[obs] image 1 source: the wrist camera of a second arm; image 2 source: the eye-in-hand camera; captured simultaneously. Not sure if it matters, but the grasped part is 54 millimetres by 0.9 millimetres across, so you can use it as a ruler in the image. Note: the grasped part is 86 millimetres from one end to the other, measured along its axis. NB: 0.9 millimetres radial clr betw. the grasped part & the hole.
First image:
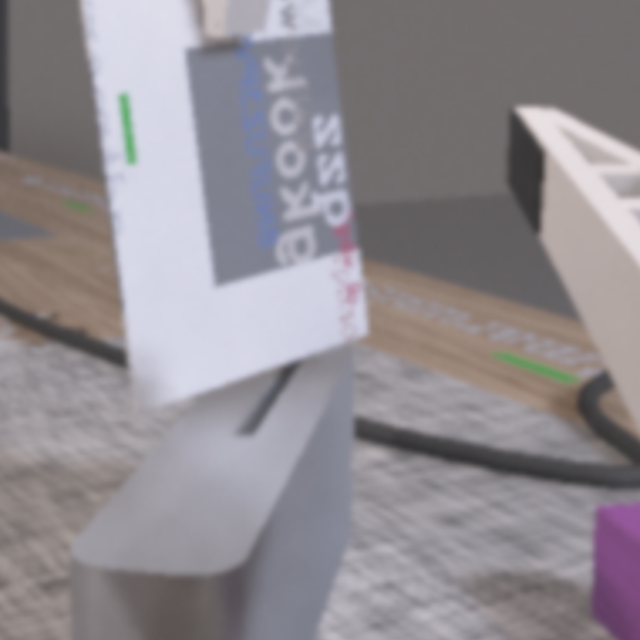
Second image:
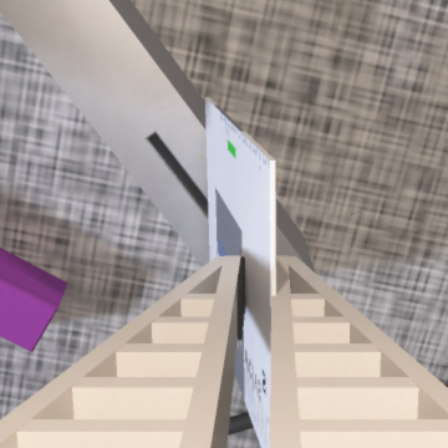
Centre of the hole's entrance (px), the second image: (218, 222)
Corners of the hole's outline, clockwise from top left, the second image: (146, 138), (155, 132), (284, 300), (276, 305)
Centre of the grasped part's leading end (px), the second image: (209, 206)
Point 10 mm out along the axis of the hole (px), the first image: (276, 330)
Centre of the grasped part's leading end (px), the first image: (261, 371)
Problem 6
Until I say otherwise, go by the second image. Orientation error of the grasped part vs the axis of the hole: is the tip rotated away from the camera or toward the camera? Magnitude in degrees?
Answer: Away, 4 degrees
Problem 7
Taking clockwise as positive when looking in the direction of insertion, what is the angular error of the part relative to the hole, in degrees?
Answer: 35°
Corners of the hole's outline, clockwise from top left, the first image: (296, 348), (309, 348), (251, 435), (235, 434)
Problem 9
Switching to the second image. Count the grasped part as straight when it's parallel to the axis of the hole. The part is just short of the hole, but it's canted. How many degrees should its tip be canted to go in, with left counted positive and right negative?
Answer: -7°
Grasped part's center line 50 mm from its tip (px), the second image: (240, 264)
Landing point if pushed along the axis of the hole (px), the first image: (261, 395)
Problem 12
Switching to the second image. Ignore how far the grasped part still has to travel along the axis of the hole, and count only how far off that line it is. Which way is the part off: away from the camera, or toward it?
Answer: toward
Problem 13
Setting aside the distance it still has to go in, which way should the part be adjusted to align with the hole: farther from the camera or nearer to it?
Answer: Farther
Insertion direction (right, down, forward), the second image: [-0.07, -0.37, 0.93]
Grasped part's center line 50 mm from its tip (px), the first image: (224, 79)
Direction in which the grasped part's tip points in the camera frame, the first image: [0.12, 0.99, 0.06]
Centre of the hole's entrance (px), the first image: (276, 386)
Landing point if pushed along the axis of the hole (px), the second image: (209, 201)
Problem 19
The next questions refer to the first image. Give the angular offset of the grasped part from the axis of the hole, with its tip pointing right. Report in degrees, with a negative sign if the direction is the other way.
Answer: 8
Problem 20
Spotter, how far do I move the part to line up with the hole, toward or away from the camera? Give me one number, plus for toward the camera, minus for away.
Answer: -5.5 mm
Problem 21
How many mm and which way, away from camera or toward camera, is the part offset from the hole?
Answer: 5.5 mm toward the camera.
